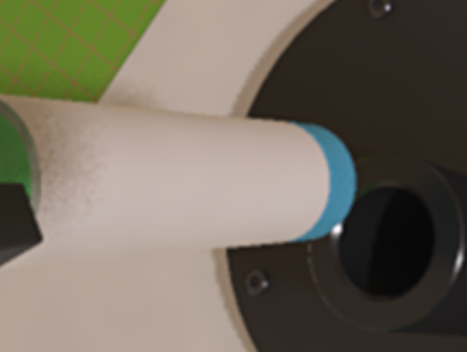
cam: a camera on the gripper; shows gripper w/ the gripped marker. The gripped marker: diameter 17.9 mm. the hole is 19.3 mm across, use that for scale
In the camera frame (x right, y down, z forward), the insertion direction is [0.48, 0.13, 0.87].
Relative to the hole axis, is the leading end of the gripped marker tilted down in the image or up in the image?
Up

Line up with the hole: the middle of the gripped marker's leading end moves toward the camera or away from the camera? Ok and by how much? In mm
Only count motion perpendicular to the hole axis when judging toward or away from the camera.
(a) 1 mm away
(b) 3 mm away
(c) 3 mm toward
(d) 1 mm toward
c

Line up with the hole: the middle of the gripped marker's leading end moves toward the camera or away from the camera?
Toward

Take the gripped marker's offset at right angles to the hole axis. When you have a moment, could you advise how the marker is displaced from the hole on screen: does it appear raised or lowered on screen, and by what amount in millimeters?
Raised, 7 mm

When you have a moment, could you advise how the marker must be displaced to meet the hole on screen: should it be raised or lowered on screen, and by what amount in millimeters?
Lowered, 7 mm

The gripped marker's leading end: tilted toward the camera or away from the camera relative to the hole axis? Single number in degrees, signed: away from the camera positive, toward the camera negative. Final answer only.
+6

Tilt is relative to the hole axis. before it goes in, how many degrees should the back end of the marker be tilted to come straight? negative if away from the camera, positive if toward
-6°

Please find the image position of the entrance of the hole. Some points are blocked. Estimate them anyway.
[382, 240]

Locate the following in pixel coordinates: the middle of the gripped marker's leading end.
[307, 181]

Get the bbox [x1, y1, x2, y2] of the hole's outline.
[335, 185, 431, 296]

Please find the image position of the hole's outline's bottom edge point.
[369, 295]

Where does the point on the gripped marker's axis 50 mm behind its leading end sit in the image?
[87, 181]

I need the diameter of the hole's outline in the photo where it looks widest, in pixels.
112 px

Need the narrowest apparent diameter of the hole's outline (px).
95 px

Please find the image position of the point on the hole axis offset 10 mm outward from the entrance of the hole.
[351, 234]

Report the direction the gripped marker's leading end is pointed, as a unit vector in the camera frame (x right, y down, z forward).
[0.40, -0.02, 0.91]

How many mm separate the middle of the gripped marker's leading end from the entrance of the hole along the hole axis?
22 mm

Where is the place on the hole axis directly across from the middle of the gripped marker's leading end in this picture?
[310, 225]

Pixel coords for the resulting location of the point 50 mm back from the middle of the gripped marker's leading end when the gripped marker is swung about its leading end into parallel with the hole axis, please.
[62, 116]

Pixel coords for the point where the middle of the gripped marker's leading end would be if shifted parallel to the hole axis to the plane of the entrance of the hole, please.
[378, 201]
